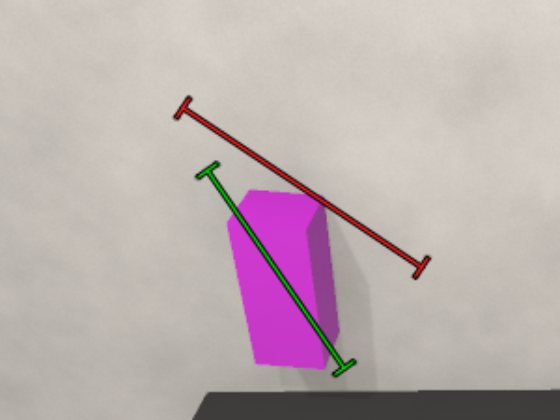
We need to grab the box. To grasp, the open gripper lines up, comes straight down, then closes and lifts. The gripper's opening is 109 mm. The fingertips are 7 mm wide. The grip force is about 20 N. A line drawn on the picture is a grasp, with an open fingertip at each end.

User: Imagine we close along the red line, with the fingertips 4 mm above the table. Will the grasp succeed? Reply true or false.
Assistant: false
